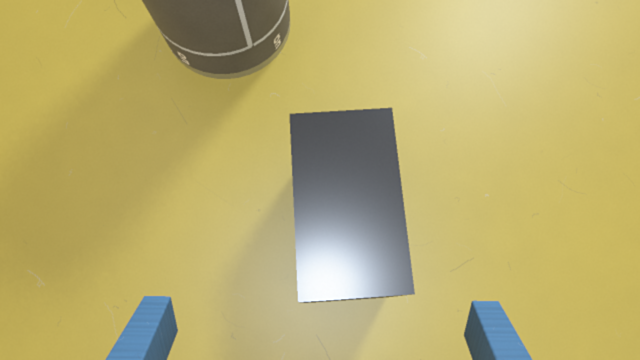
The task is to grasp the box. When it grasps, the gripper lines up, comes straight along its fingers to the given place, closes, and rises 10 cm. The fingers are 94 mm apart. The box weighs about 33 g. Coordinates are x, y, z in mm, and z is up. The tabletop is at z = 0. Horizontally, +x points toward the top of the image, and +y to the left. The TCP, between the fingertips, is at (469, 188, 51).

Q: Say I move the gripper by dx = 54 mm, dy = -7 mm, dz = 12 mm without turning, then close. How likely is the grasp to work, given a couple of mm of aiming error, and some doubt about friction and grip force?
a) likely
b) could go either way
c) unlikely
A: a
